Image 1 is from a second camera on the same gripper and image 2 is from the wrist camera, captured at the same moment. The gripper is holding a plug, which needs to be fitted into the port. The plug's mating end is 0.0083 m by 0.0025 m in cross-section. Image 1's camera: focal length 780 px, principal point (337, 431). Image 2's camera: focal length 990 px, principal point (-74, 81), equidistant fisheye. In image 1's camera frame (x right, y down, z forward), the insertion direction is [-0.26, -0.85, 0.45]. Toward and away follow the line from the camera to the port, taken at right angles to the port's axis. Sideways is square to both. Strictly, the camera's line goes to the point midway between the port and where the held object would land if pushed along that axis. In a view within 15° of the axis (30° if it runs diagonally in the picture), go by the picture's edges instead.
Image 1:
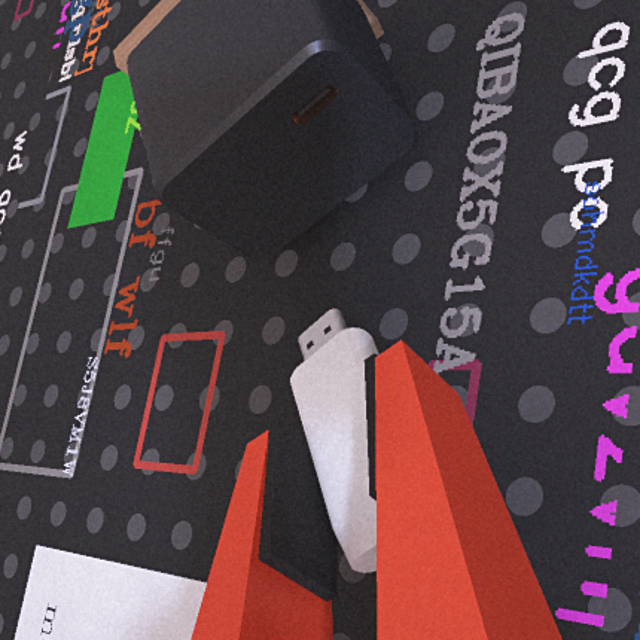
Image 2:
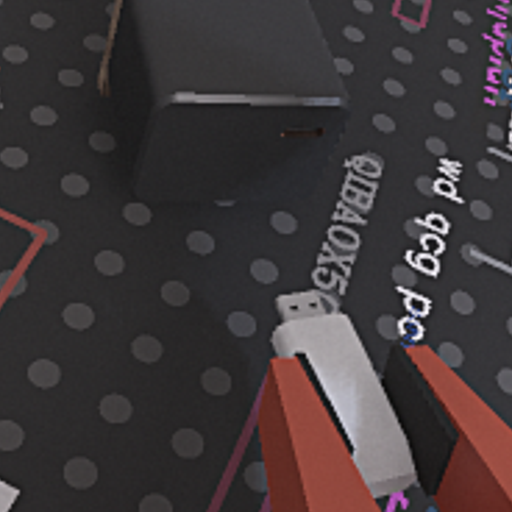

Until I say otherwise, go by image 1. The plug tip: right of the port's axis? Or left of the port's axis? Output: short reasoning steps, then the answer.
Tip at (319, 325), port at (315, 105)
Gap along the axis ≈ 38.9 mm
Pushed straight in, it lands at (262, 149)
Its miss has a component of 64.1 px left
Scale that way ≈ 5.86 px/mm
Offset = 64.1 / 5.86 = 10.9 mm
So: Left
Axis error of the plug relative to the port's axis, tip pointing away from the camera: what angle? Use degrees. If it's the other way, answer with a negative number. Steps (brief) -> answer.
If it were straight, the plug would be seen about 55° from end-on
It's seen about 46° from end-on
Its tail end leans 55 - 46 = 9° towards the camera, so its tip points away from the camera
So: 9
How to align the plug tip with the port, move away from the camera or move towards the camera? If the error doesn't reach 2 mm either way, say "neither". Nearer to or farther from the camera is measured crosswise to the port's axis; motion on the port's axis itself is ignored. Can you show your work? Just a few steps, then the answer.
Image 1: tip at (319, 325), port at (315, 105)
Image 2: tip at (295, 297), port at (303, 132)
Let g be the gap along the axis, d the offset away from image 1's camera, and s the offset to the right in image 1
s ≈ -10.9 mm
In image 1 it looks 28.8 mm out along the axis: 0.66 g + 0.75 d + 0.04 s = 28.8
In image 2 it looks -10.2 mm across the axis (right is positive): -0.83 d + 0.56 s = -10.2
Solving: g = 38.7 mm, d = 4.9 mm
So: Towards
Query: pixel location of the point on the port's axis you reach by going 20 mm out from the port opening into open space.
(347, 190)
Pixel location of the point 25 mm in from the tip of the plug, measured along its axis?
(362, 454)
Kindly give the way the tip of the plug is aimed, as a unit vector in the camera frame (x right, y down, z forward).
[-0.25, -0.76, 0.60]
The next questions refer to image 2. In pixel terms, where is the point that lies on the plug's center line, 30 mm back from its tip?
(358, 438)
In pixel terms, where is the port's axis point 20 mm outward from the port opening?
(329, 211)
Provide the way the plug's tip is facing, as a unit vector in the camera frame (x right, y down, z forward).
[-0.10, -0.59, 0.80]
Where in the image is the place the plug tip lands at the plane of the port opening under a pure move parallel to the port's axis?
(248, 131)
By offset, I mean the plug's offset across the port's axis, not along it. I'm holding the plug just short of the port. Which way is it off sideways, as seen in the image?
Left.
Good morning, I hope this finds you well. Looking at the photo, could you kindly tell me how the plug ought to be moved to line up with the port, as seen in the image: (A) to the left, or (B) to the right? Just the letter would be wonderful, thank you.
B
